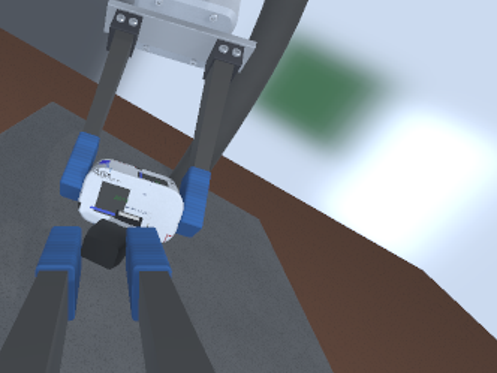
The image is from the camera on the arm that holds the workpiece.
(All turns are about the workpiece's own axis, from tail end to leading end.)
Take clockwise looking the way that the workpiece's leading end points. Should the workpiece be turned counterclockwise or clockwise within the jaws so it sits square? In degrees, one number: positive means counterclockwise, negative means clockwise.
+18

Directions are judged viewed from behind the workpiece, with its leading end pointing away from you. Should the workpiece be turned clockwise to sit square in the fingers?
No

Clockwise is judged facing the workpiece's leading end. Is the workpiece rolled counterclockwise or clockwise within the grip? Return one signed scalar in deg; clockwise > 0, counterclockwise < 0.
-18
